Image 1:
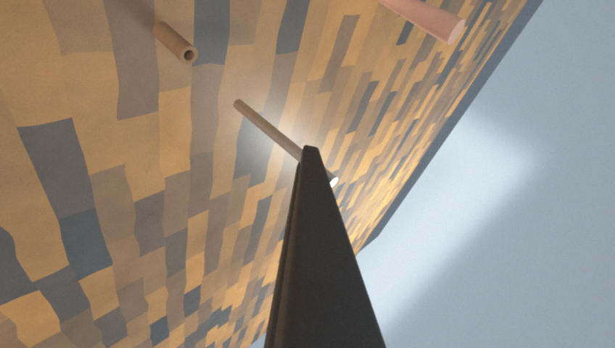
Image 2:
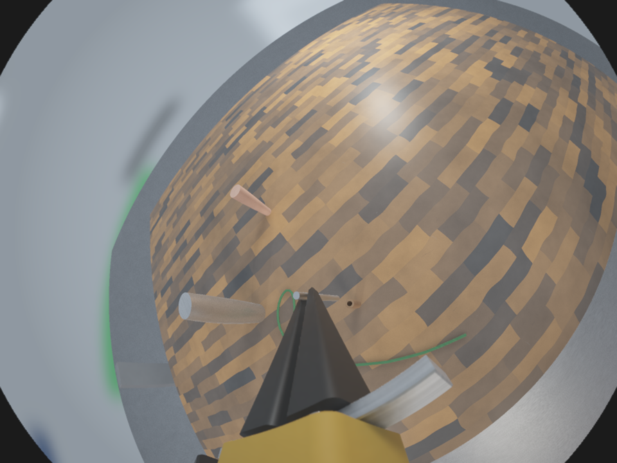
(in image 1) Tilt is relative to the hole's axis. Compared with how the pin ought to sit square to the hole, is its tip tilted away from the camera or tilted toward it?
Away from the camera
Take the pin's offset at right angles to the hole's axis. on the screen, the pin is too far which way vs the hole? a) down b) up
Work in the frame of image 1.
a
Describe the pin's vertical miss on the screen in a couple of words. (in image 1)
Too far down
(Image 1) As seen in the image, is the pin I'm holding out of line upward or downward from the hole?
downward
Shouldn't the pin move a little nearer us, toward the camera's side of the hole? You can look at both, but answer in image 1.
Yes
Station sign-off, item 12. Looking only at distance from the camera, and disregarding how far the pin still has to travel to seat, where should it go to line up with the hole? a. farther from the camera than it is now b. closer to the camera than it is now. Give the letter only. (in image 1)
b
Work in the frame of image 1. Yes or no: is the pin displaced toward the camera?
No
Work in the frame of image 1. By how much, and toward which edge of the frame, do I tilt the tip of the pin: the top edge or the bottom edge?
2.2° toward the top edge
